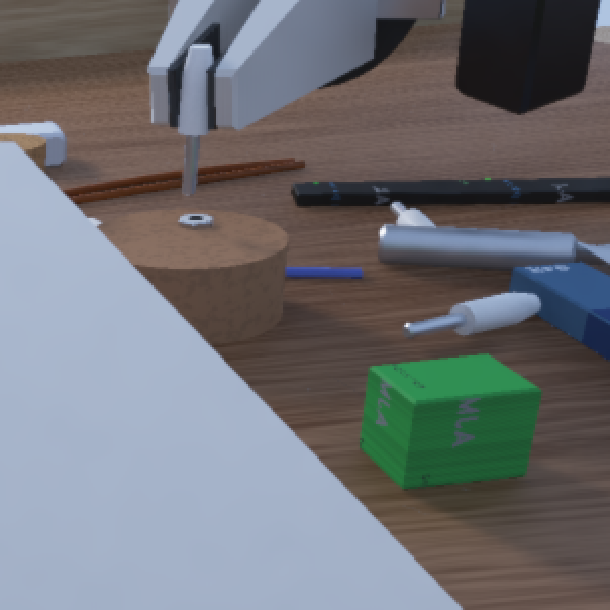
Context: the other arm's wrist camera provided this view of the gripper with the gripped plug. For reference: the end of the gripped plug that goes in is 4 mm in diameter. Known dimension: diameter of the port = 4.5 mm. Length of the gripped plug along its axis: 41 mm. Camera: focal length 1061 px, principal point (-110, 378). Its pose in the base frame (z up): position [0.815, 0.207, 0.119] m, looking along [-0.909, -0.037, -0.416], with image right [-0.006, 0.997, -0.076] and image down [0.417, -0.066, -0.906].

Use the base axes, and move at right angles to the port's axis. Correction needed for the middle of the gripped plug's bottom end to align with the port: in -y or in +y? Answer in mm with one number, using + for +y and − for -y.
+3

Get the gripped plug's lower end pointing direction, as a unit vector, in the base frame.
[-0.02, -0.04, -1.00]

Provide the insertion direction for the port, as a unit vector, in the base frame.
[0.00, 0.00, -1.00]

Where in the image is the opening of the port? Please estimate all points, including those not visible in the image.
(196, 218)

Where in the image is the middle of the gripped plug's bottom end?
(188, 193)

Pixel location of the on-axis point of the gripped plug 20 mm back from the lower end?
(194, 125)

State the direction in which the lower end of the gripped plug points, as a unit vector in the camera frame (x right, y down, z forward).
[0.04, 0.90, 0.44]

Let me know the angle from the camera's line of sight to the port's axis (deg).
73

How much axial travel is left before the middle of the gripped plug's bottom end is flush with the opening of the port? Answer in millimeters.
8 mm

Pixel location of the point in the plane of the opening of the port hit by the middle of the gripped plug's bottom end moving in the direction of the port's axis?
(187, 220)

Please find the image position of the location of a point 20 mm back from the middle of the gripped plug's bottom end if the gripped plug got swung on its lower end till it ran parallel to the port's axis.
(191, 125)

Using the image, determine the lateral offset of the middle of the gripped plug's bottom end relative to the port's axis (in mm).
3
